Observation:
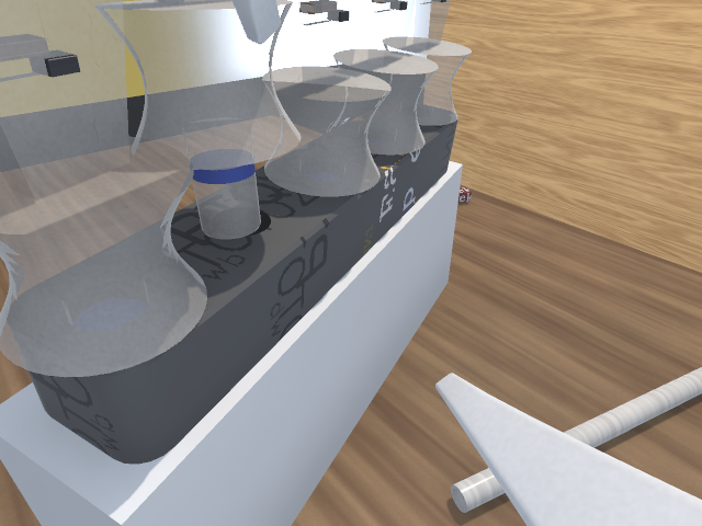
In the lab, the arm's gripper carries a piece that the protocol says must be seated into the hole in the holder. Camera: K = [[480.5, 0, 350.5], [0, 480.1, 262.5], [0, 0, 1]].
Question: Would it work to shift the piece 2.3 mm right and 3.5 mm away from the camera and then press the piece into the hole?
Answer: Not yet. Swing the piece's tail end 4° right and 4° towards the camera, pivoting on its tip. Then make that move, and push it straight in.

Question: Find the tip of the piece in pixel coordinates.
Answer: x=231, y=226

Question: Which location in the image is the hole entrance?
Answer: x=241, y=221

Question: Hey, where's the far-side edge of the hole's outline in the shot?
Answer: x=240, y=207

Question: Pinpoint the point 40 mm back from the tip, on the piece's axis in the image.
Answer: x=203, y=36

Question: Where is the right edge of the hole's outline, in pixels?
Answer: x=270, y=220

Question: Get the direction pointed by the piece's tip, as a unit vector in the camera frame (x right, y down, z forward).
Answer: [0.00, 0.85, 0.52]

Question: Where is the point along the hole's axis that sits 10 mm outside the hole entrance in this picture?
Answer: x=239, y=183

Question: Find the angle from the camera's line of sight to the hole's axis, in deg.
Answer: 60°

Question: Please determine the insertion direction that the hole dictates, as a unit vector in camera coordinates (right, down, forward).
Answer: [-0.08, 0.82, 0.57]

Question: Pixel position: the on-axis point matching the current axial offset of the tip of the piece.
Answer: x=241, y=218

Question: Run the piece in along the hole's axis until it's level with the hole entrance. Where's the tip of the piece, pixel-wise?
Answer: x=232, y=229

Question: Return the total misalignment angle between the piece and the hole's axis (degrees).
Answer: 6°
